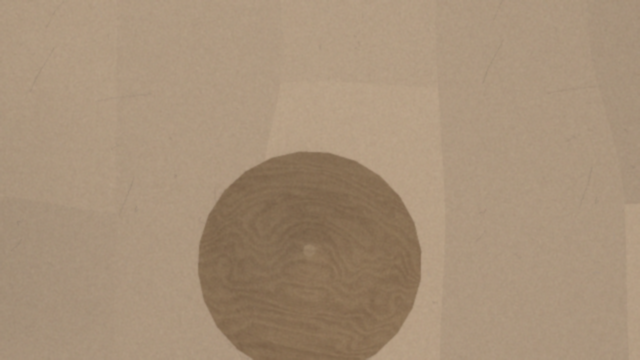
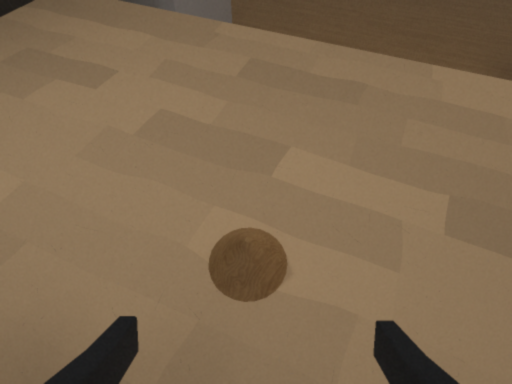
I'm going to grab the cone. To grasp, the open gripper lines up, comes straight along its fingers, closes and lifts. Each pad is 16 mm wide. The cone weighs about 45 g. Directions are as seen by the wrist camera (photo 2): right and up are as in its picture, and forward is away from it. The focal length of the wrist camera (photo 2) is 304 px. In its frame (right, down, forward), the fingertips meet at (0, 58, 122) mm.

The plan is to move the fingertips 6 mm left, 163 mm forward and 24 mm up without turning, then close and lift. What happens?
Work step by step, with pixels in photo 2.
Open fingertips: (199, 227) and (300, 228)
Their height above the table: 33 mm
Way in: clear.
The fingers overlap it by 24 mm from their tips.
They meet a corner or a slope.
That's too steep for friction to hold.
Answer: It slips out as the fingers close.

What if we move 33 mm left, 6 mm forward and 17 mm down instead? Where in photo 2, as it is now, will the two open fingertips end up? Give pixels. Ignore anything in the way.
(66, 367) and (290, 371)

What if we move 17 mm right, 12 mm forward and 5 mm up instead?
(185, 311) and (401, 315)
